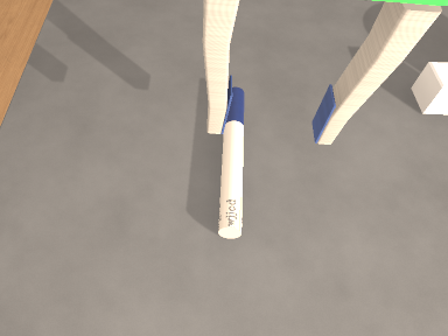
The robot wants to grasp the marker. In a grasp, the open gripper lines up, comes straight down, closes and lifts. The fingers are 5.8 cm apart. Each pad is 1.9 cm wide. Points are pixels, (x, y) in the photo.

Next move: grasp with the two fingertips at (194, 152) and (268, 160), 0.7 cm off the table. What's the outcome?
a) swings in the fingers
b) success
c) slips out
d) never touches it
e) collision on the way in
b
